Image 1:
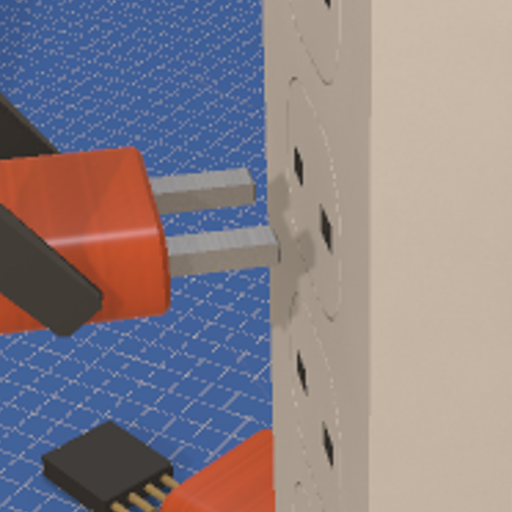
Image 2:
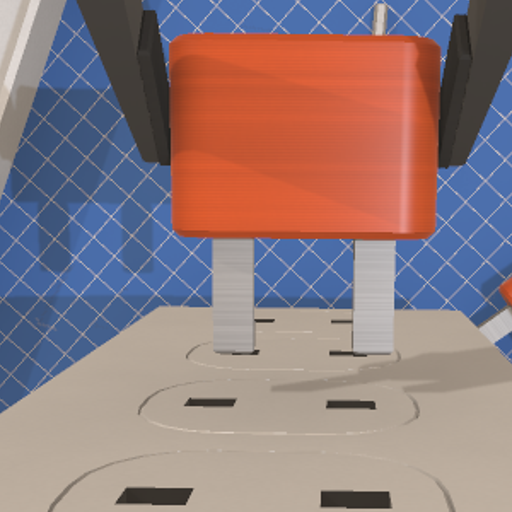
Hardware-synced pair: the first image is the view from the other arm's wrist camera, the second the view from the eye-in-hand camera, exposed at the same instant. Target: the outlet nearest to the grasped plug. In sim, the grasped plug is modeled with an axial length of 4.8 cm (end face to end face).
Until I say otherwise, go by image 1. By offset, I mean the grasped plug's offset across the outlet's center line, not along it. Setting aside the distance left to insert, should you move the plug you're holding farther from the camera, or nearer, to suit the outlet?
Nearer
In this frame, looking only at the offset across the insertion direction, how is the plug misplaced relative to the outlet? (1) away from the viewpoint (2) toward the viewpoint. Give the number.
1
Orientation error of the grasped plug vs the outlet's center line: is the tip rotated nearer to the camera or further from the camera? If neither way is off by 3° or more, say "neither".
neither
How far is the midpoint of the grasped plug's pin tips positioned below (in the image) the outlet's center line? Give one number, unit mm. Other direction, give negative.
2.0
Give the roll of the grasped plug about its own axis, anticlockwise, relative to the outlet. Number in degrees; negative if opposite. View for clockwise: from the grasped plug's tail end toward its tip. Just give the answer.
2
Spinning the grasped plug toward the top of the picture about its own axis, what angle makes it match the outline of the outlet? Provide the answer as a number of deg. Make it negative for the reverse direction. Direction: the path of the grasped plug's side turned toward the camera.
-2
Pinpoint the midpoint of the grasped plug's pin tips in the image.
(264, 214)
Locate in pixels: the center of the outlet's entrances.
(311, 196)
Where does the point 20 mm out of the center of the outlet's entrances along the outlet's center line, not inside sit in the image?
(191, 210)
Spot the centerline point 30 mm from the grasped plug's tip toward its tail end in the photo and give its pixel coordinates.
(84, 234)
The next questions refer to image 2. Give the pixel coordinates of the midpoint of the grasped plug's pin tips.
(303, 352)
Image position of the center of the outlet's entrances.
(280, 403)
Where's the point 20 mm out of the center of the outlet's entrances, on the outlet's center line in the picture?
(281, 276)
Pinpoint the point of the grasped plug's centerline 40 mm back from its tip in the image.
(305, 94)
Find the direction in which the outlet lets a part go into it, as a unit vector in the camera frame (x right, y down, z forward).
[-0.01, 0.99, 0.17]
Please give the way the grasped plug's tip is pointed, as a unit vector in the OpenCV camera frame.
[-0.01, 0.99, 0.17]
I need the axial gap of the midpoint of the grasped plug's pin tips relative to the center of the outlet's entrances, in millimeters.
7.4 mm
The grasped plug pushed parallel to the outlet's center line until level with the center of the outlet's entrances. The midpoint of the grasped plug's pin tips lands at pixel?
(302, 397)
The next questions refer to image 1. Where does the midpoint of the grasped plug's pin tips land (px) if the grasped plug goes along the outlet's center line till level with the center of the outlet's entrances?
(308, 209)
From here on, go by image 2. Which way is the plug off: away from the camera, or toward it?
away
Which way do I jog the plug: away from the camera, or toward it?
toward
